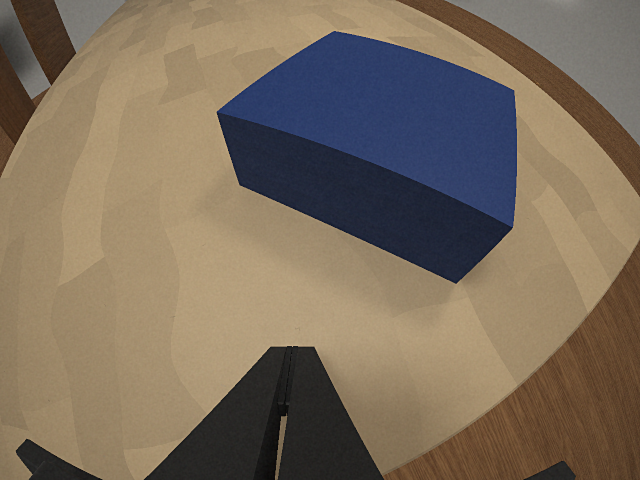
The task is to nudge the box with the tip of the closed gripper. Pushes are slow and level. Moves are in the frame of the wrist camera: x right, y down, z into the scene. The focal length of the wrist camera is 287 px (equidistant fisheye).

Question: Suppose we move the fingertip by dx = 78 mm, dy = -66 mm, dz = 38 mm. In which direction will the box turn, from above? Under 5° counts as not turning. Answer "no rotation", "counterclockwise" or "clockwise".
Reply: counterclockwise

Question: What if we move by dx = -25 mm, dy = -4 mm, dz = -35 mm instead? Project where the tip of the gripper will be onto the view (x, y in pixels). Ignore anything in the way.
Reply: [191, 378]
